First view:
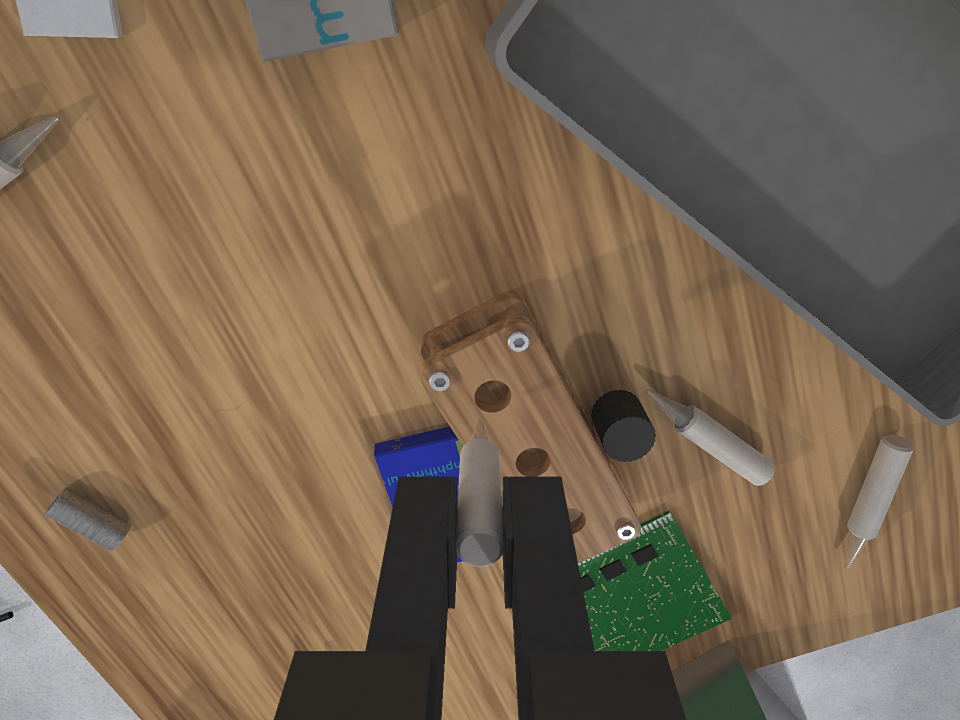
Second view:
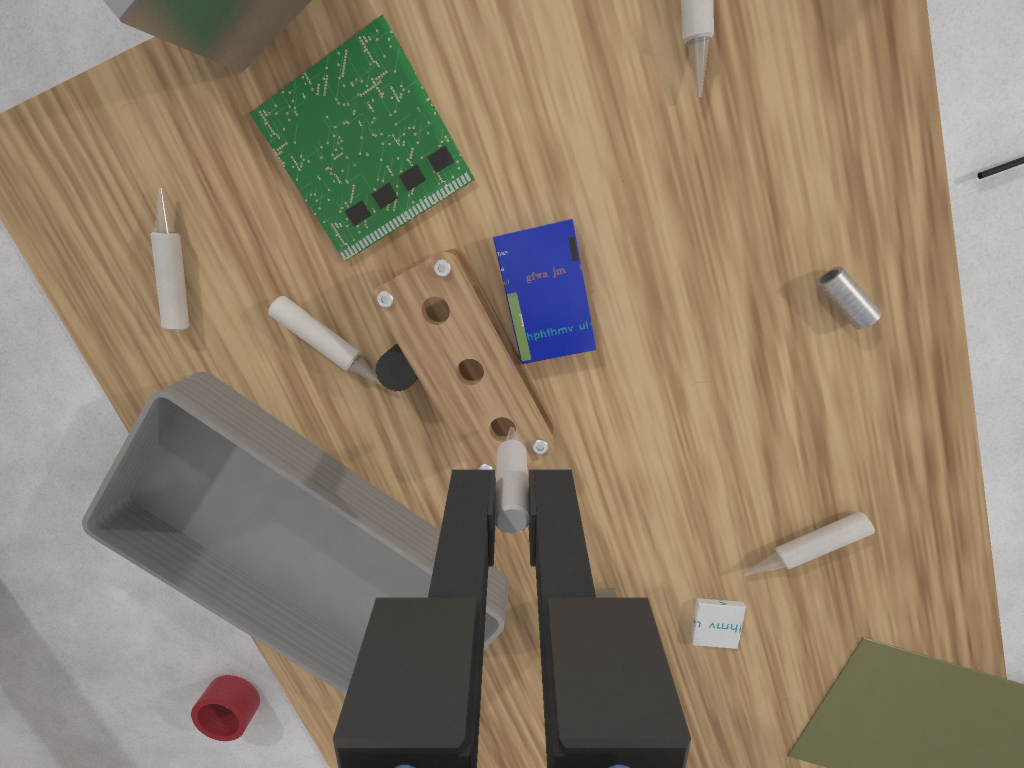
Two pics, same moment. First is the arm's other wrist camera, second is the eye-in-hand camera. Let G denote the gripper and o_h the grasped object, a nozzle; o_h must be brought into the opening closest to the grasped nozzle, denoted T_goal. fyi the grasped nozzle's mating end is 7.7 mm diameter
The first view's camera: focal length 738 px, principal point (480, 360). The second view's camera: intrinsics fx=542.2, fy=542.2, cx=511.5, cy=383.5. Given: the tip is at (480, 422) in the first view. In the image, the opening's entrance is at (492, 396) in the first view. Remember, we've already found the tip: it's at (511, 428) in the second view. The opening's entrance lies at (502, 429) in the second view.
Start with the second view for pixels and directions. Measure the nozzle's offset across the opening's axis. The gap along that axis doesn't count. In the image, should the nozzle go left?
Yes
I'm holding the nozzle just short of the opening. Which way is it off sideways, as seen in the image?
Right.
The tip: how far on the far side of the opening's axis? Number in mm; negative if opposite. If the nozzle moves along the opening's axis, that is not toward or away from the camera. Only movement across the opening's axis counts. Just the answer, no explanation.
-5
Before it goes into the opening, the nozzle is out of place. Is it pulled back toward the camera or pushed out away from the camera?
Pulled back
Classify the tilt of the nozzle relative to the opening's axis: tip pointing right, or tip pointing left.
Left
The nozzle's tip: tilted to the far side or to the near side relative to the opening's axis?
Near side
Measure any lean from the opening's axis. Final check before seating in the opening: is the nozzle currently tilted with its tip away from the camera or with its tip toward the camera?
It is tilted with its tip 4° toward the camera.
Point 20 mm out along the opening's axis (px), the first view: (499, 431)
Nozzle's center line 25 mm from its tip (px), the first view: (480, 465)
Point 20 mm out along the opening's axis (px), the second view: (497, 449)
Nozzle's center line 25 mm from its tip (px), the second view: (511, 459)
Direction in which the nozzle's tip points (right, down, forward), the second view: [0.00, -0.39, 0.92]
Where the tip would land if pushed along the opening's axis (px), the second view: (513, 421)
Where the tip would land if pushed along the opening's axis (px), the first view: (477, 408)
